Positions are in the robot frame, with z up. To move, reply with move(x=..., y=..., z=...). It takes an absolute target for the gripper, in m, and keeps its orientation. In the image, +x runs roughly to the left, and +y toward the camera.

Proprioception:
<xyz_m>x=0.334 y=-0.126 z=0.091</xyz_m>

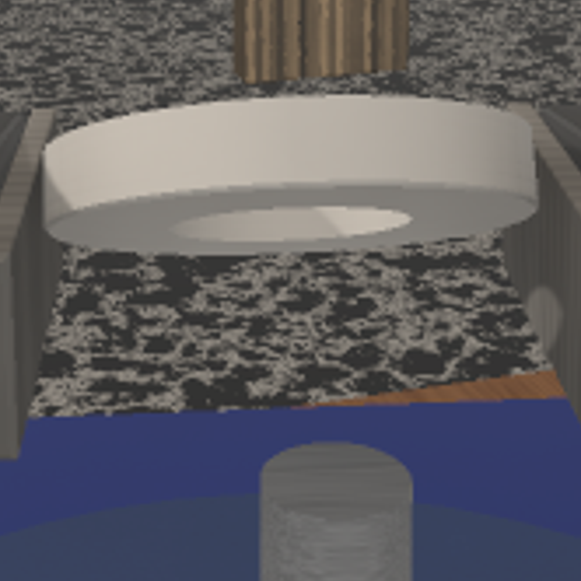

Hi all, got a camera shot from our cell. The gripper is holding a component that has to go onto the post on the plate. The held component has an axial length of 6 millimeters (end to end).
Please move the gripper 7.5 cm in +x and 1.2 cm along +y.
move(x=0.409, y=-0.114, z=0.091)
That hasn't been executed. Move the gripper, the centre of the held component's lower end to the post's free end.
move(x=0.333, y=-0.108, z=0.080)
